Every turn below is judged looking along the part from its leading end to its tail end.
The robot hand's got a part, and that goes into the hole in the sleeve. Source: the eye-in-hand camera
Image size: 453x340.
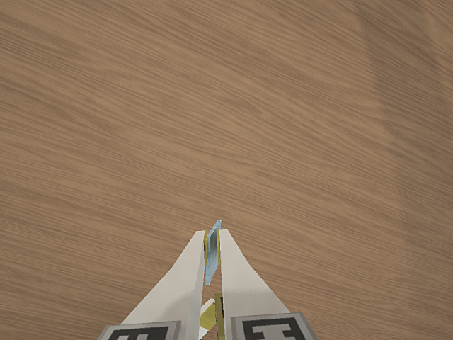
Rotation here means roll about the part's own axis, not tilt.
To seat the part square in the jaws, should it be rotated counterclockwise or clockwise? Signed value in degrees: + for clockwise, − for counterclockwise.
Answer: 17
